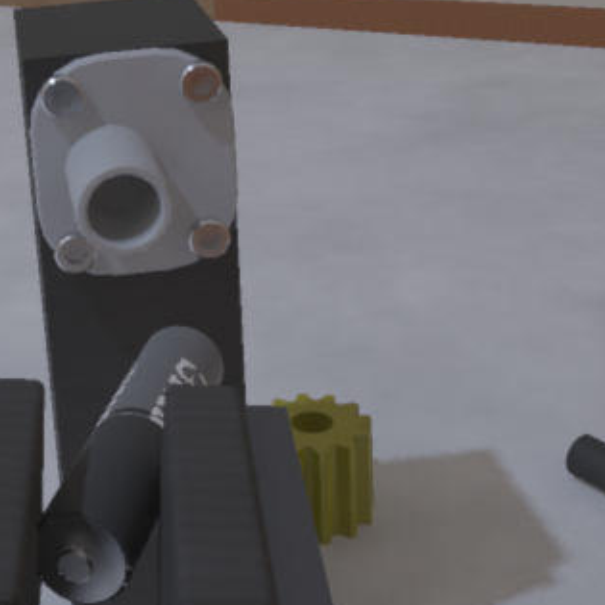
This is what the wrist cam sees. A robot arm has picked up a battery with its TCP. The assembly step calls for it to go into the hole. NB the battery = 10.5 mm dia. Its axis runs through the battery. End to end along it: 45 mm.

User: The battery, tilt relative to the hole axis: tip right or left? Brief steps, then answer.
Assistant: Tip at (183, 362)
30 mm back along its center line: (118, 485)
If it were straight, that would be at (228, 494)
The difference has a component of 102.1 px left
At about 9.43 px/mm, that's 102.1 / 9.43 = 10.8 mm
Its tail end leans asin(10.8 / 30) = 21° that way, so its tip points right
Final answer: right
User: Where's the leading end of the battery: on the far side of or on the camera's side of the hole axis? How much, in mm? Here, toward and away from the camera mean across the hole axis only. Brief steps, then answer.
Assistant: Tip at (183, 362), hole at (124, 211)
Gap along the axis ≈ 31.8 mm
Pushed straight in, it lands at (149, 265)
Its miss has a component of 59.1 px away from the camera
Scale that way ≈ 6.2 px/mm
Offset = 59.1 / 6.2 = 9.5 mm
Final answer: far side, 9.5 mm
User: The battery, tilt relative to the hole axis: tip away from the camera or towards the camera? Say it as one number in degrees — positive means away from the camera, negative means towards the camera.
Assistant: 8
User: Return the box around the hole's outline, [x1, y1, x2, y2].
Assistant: [87, 175, 161, 245]
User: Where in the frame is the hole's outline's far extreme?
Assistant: (136, 243)
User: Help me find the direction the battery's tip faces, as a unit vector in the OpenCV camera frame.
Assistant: [0.30, -0.26, 0.92]
